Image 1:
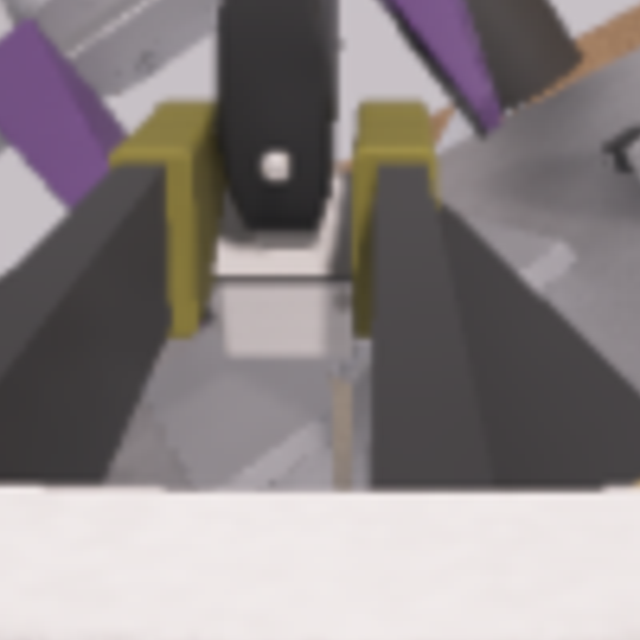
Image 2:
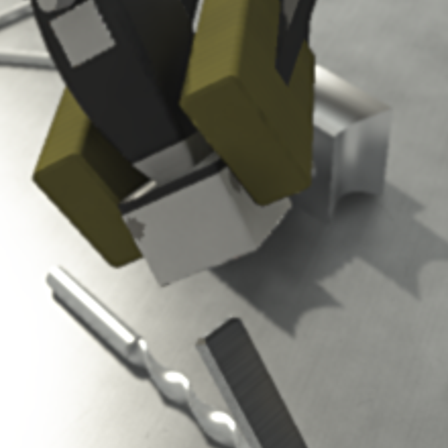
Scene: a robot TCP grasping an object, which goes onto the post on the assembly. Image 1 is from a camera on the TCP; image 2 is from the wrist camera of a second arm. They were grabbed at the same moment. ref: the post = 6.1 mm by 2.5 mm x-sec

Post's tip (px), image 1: (356, 359)
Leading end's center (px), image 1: (293, 301)
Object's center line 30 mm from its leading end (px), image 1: (279, 53)
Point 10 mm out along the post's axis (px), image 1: (355, 288)
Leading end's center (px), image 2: (228, 245)
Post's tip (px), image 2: (215, 327)
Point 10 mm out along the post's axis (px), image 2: (177, 256)
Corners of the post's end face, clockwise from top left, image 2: (198, 338), (226, 317), (232, 317), (204, 337)
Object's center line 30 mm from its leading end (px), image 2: (113, 18)
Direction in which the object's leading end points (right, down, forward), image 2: [0.44, 0.85, 0.30]
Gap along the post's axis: 8.7 mm
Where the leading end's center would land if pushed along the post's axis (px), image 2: (261, 308)
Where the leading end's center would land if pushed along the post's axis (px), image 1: (296, 362)
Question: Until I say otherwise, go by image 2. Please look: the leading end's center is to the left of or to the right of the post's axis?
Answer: Right
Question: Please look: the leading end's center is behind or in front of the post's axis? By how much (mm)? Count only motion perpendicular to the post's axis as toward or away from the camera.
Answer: In front, 2.2 mm
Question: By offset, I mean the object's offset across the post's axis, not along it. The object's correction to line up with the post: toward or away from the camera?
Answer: Away
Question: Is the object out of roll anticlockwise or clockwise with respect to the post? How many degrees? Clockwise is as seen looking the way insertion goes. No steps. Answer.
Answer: Anticlockwise, 31°
